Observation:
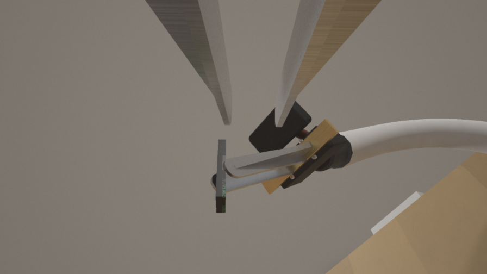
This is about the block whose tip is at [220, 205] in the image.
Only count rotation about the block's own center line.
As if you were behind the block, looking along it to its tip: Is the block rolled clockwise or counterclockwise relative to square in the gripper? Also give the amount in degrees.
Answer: 31° clockwise
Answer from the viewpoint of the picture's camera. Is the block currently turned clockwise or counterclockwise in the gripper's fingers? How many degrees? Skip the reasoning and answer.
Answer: 31° counterclockwise
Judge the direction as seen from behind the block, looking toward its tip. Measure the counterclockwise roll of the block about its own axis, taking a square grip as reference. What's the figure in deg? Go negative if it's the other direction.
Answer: -31
